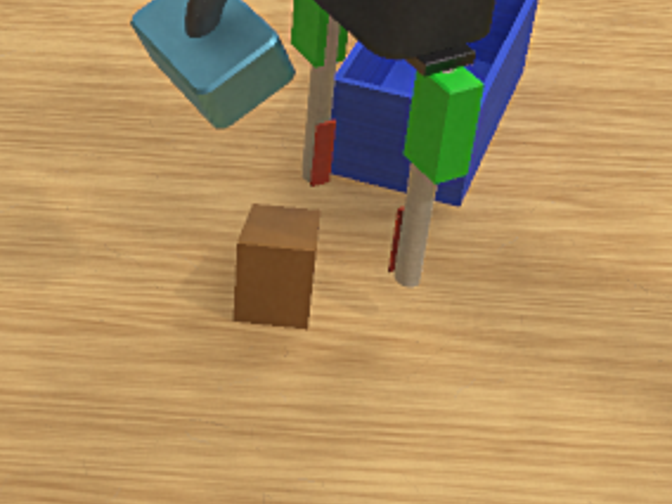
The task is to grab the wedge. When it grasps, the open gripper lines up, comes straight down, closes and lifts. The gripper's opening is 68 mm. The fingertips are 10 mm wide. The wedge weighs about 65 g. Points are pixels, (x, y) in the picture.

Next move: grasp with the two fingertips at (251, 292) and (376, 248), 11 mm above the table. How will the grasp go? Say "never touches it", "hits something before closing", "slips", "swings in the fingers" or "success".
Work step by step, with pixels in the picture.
Way in: a finger hits the wedge at (250, 242).
Answer: hits something before closing
